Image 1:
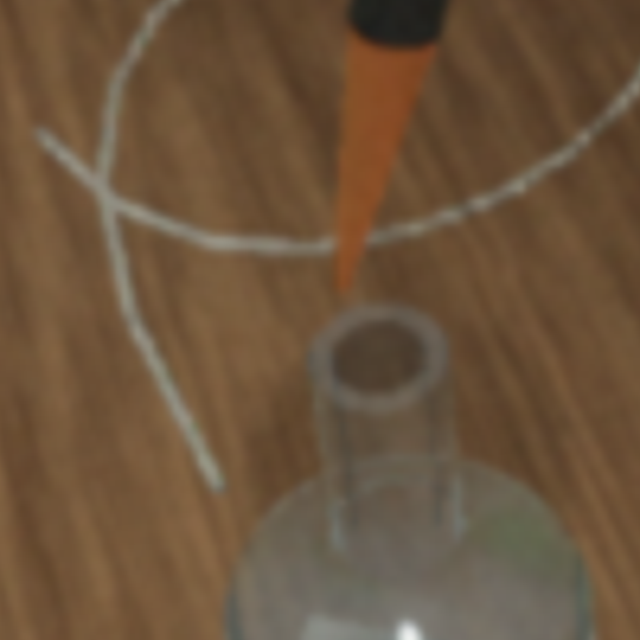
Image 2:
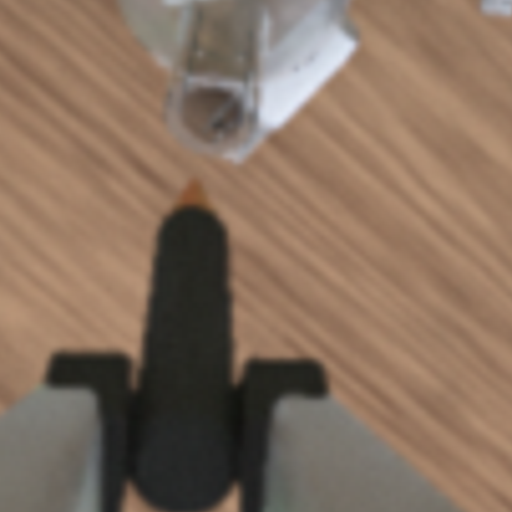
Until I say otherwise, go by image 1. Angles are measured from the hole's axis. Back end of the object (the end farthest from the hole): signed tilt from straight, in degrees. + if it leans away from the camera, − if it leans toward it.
14°

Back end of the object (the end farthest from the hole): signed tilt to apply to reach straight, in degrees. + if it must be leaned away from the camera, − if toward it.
-14°

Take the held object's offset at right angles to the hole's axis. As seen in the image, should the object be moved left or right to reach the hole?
Right

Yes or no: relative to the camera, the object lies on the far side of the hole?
No

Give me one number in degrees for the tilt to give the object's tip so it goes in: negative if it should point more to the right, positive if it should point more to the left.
-16°

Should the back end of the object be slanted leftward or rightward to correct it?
It should be slanted leftward.
